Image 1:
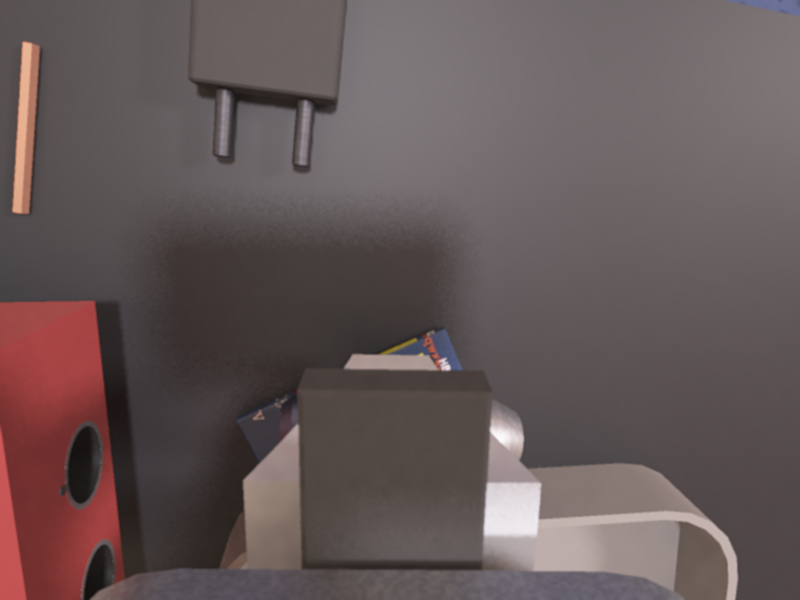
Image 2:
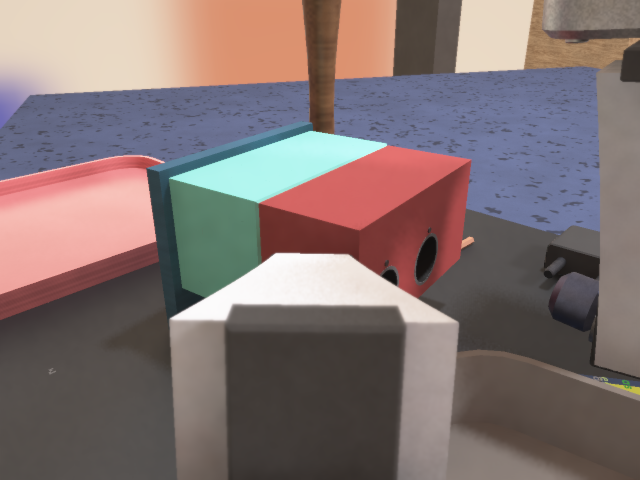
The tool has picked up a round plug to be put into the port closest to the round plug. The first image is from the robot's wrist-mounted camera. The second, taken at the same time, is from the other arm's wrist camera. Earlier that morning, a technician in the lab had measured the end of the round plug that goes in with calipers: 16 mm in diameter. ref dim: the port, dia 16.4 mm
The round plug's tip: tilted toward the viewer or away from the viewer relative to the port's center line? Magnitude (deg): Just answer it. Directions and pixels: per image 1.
Toward, 7 degrees
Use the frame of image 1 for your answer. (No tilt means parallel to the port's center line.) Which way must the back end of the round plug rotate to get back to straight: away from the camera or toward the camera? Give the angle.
Toward the camera, 7°
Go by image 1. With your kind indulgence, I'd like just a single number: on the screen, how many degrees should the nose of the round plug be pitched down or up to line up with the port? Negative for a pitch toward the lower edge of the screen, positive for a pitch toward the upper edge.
-4°
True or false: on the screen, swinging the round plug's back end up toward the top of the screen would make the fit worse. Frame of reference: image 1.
False
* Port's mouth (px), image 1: [85, 464]
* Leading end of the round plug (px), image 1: [279, 429]
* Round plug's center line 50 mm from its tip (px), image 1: [489, 436]
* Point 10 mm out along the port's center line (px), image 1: [132, 462]
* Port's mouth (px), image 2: [426, 259]
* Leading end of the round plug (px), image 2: [556, 292]
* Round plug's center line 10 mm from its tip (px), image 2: [589, 305]
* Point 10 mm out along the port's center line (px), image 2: [453, 267]
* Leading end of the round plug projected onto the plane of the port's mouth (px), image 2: [432, 258]
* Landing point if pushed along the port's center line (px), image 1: [86, 436]
